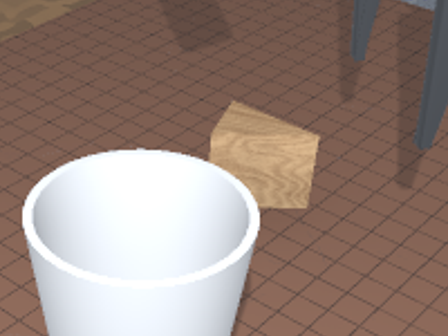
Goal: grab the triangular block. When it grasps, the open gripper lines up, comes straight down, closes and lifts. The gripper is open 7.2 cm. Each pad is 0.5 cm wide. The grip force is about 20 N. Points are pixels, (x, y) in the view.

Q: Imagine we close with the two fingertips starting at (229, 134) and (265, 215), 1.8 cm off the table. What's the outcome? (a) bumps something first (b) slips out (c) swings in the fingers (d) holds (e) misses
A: d
